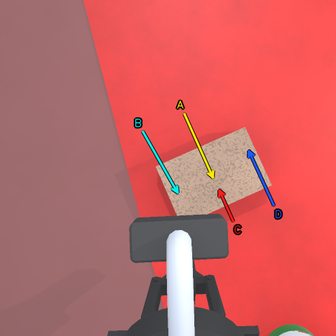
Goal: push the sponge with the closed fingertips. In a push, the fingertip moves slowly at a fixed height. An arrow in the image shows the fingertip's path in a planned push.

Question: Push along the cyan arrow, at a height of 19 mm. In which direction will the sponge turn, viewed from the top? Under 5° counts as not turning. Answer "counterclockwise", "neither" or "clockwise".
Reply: counterclockwise

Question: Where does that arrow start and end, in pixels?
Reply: From (142, 131) to (177, 192)
